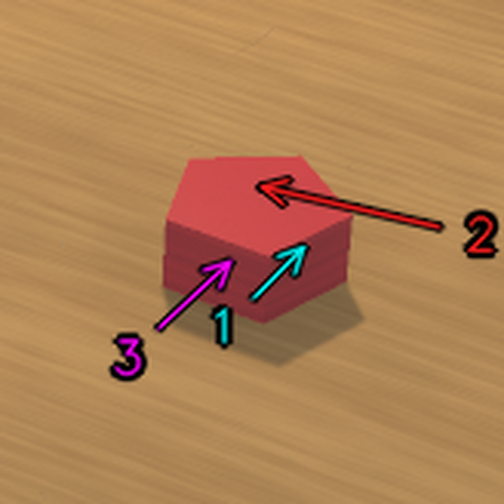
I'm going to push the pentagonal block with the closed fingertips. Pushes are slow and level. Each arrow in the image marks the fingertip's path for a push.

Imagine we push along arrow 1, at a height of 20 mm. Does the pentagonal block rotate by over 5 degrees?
Yes
